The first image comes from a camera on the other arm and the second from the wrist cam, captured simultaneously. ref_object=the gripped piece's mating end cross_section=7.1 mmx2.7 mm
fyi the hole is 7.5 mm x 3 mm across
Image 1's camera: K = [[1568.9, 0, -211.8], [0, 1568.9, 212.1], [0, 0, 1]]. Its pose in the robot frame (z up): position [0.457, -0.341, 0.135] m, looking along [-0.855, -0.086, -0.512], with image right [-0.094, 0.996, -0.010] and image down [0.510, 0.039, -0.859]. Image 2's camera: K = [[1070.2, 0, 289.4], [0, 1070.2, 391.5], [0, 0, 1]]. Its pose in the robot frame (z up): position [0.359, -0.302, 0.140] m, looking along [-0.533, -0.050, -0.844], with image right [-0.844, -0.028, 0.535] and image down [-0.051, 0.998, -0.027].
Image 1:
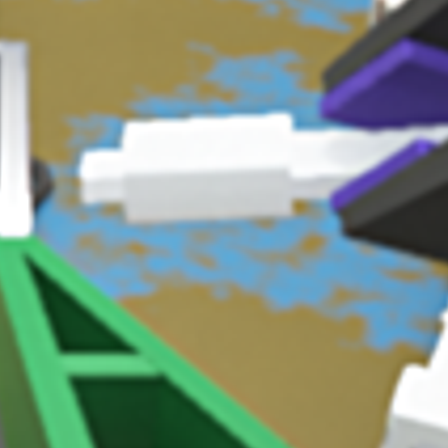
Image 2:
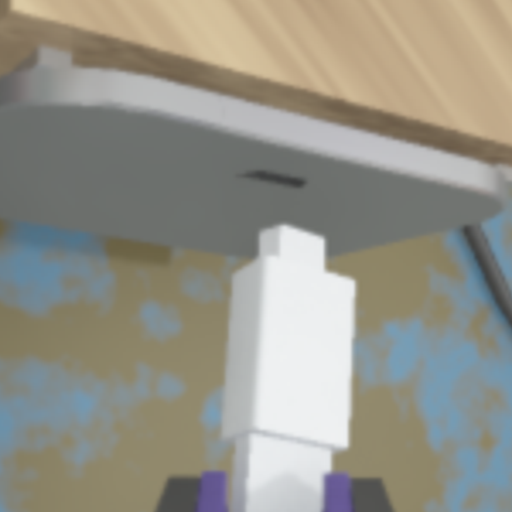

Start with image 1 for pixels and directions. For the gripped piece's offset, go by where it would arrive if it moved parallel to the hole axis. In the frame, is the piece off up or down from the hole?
up

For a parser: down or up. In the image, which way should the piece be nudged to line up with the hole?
down

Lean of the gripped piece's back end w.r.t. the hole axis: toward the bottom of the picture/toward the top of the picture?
up

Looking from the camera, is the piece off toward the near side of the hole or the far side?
Near side

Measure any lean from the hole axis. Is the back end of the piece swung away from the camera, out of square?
No

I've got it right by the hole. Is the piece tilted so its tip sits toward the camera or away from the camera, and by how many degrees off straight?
Tip away from the camera, 11°
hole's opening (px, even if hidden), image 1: [22, 204]
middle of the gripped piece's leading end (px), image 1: [84, 175]
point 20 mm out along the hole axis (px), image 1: [199, 213]
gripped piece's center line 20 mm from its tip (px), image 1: [268, 167]
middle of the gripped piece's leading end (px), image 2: [296, 235]
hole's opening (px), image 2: [276, 178]
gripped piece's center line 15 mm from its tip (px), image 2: [288, 373]
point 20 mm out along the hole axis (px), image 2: [266, 364]
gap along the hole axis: 6.7 mm
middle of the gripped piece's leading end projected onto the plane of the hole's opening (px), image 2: [299, 171]
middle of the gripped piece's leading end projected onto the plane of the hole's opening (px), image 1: [24, 172]
